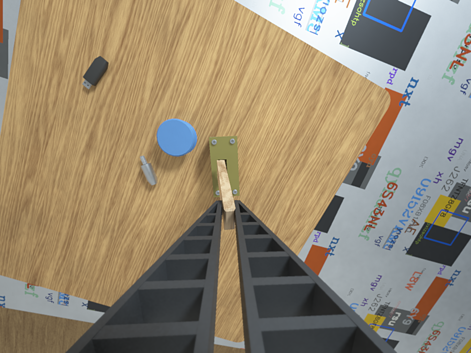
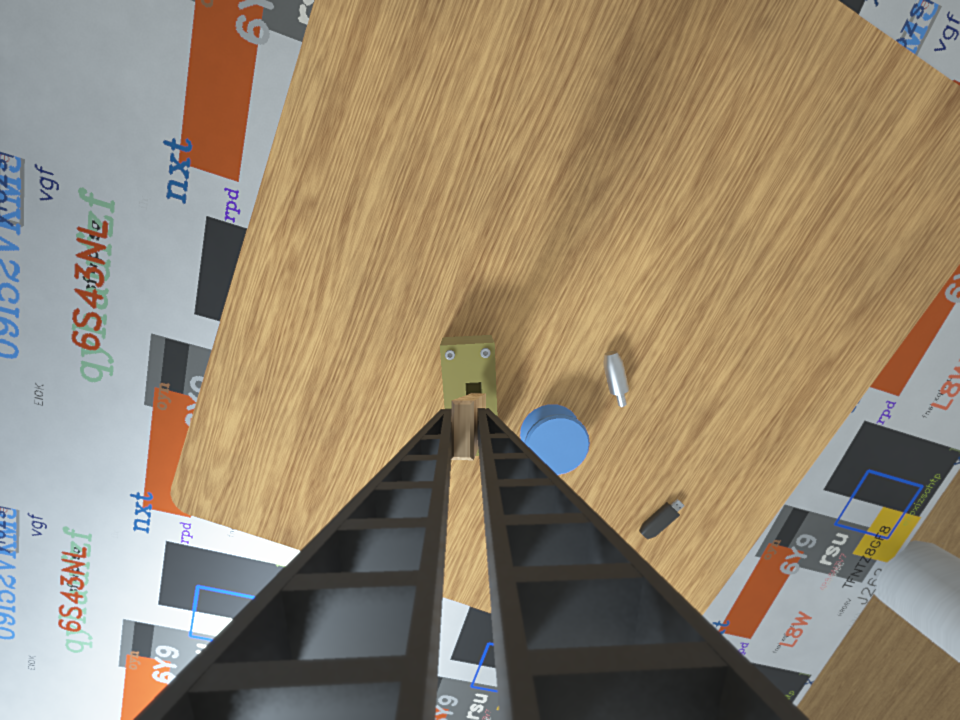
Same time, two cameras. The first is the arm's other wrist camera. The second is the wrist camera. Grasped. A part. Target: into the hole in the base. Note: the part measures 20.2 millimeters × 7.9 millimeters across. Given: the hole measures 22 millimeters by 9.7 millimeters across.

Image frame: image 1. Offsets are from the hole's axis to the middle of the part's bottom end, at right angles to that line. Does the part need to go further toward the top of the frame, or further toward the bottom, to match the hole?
Further toward the bottom
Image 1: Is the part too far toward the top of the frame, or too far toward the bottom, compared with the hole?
Too far toward the top
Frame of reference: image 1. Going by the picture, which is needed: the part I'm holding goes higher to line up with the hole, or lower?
lower
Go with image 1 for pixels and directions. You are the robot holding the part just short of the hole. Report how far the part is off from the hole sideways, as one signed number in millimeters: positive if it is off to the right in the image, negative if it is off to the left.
-2.2 mm
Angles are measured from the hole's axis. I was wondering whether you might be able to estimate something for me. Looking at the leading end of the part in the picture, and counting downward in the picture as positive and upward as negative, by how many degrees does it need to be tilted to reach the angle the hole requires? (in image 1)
+17°
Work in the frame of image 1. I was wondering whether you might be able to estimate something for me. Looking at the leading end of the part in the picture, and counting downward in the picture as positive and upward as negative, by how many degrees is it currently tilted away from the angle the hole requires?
-17°
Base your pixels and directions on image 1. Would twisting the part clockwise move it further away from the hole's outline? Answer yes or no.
Yes
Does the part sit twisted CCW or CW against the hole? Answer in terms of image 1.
It sits twisted 3° CW.
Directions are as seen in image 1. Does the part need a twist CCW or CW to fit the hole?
It needs a 3° twist CCW.
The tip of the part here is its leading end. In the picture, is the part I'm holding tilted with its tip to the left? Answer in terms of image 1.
Yes
